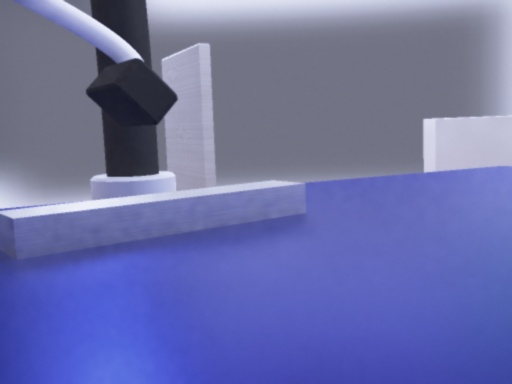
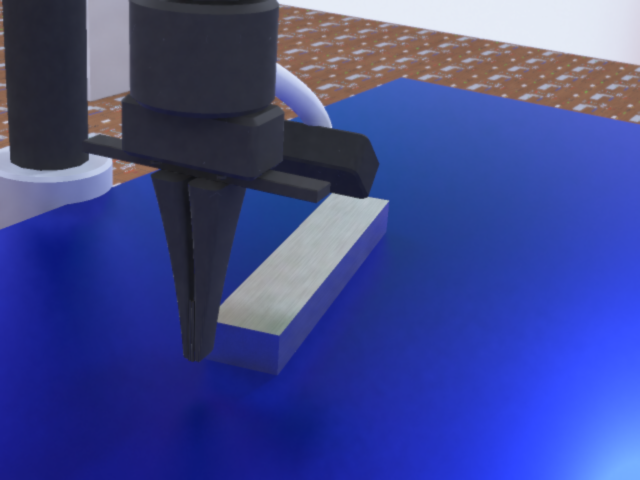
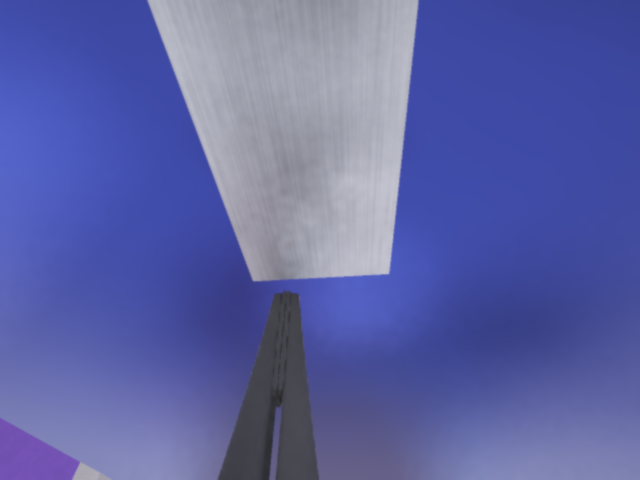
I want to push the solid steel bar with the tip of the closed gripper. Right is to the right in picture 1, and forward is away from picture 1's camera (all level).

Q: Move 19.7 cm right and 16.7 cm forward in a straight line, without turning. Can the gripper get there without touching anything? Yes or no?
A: No
